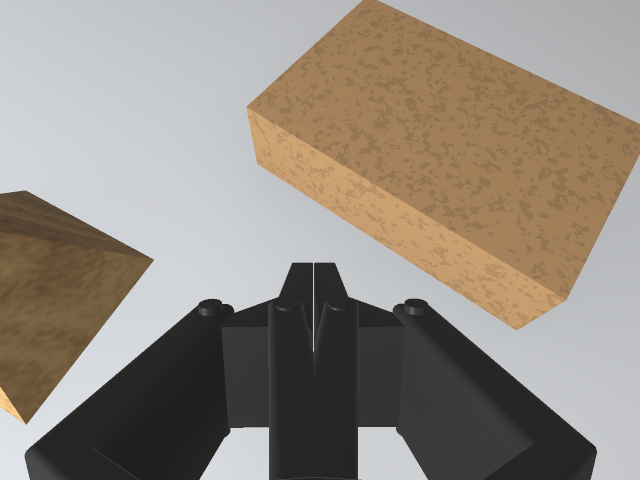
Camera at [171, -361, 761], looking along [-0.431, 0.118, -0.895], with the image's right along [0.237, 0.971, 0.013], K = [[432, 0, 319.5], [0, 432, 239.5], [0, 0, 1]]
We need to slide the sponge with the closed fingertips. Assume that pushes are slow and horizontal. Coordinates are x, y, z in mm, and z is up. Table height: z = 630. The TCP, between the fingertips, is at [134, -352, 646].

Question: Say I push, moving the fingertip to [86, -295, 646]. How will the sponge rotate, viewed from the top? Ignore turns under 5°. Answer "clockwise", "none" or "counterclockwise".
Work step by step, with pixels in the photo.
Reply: The push goes from [313, 301] to [444, 134].
In the photo, it goes mostly up.
The center of mass is at [435, 148].
The push's line passes through the center of mass.
Pushing up, through the center of mass, slides it with almost no turn.
Answer: none
